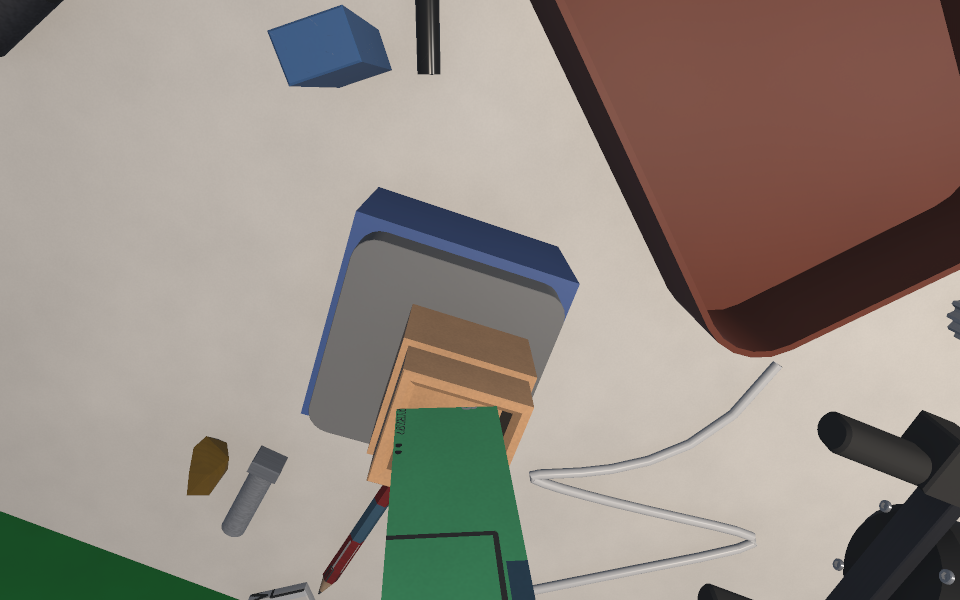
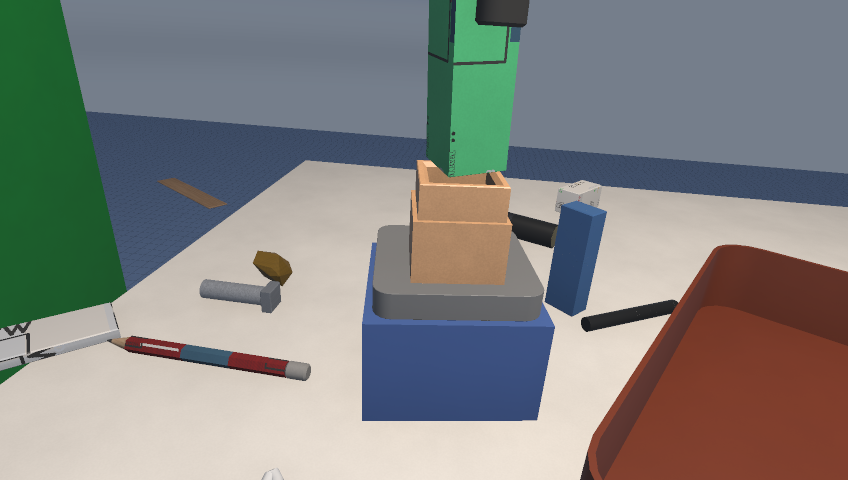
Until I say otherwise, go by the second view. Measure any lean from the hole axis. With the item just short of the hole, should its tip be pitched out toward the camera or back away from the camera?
Out toward the camera
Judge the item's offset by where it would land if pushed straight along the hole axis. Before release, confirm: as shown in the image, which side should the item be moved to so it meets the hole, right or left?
Left
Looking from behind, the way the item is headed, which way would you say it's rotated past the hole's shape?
Counterclockwise.
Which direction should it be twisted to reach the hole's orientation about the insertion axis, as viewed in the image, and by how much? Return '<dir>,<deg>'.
clockwise,18
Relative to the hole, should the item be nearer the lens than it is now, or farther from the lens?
Nearer
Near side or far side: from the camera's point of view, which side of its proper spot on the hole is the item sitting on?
Far side
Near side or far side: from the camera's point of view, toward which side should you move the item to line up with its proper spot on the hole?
Near side
